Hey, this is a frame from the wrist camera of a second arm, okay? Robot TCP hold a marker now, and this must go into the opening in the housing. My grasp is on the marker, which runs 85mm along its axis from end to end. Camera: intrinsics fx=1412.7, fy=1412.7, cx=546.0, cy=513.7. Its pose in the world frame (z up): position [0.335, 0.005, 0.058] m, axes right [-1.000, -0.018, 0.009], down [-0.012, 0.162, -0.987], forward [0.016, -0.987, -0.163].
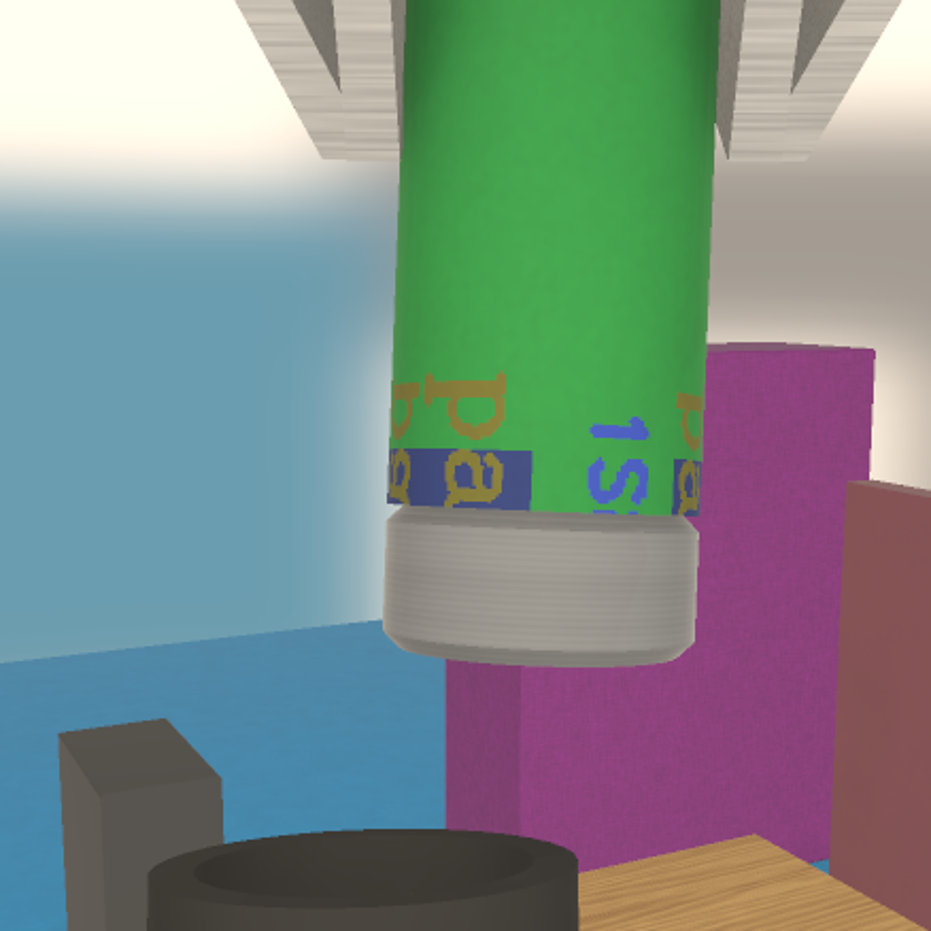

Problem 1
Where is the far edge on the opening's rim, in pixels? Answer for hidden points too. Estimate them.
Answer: (375, 835)
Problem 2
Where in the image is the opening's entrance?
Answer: (366, 862)
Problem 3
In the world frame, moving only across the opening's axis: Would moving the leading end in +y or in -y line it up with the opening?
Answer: +y
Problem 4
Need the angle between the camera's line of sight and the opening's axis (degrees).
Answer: 80°
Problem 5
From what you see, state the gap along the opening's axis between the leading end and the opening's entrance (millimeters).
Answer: 12.0 mm
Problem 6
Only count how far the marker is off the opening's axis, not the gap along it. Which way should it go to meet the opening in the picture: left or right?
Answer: Left
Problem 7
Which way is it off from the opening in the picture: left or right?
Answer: Right
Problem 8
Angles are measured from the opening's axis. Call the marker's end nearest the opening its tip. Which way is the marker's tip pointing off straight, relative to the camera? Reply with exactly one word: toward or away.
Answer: away
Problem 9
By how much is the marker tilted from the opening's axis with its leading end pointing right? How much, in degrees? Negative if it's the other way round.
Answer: -3
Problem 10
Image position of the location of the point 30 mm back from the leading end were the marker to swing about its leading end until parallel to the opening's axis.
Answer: (530, 164)
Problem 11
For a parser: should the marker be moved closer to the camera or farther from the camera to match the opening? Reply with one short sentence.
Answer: It should be moved closer to the camera.
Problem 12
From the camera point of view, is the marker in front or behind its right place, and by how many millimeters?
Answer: Behind, 2.6 mm
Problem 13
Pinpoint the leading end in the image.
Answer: (537, 649)
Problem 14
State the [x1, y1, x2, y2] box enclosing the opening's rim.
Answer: [194, 834, 533, 897]
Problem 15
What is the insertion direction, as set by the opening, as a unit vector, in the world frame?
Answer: [-0.03, 0.22, -0.97]
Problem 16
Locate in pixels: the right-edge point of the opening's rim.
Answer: (534, 858)
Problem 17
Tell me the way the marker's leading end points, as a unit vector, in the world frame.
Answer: [0.03, 0.15, -0.99]
